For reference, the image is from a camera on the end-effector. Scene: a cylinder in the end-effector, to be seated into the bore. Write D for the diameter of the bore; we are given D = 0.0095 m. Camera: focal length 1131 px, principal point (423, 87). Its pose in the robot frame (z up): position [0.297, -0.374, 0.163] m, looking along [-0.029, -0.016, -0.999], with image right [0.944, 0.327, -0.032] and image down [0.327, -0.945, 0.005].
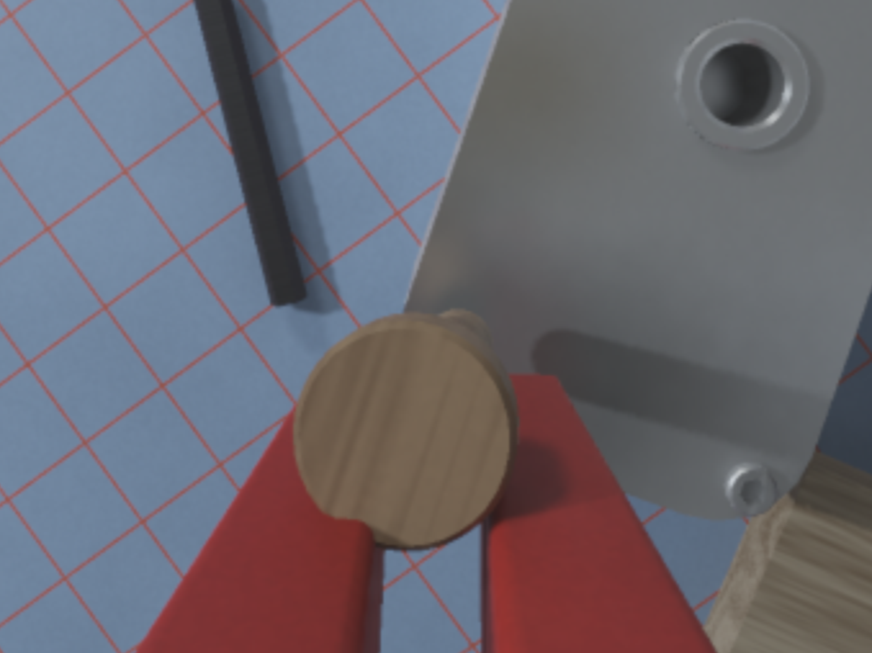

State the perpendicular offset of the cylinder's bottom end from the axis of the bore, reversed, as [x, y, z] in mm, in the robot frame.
[21.1, 36.8, 0.0]
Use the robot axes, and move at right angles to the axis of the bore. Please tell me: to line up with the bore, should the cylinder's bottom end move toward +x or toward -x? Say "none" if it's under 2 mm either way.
+x
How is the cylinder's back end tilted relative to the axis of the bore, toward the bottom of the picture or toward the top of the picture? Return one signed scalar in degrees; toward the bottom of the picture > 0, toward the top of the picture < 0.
-6.1
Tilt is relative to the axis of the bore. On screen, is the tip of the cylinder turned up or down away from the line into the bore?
down
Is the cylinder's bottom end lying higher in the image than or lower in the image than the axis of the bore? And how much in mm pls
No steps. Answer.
27.9 mm lower
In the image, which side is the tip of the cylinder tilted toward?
Right
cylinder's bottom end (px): (458, 344)
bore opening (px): (743, 85)
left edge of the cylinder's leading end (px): (424, 343)
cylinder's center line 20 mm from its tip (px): (441, 371)
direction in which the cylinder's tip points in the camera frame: [0.11, 0.10, 0.99]
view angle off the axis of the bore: 14.0°
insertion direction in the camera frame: [0.03, -0.01, 1.00]
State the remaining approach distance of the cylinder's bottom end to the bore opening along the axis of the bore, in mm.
Can't tell exactly when looking along the axis: roughly 0 to 10 mm. A look from the side would help.
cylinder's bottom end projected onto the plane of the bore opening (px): (458, 330)
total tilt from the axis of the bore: 7.4°
